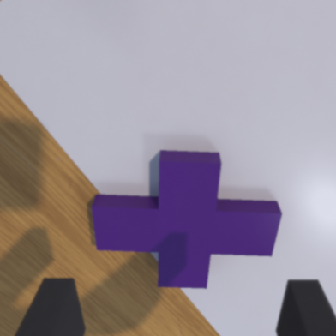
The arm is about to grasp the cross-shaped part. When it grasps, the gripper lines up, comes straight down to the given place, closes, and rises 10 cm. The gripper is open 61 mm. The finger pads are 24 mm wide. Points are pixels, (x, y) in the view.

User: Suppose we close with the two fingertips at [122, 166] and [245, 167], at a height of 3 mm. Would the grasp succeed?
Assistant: Yes
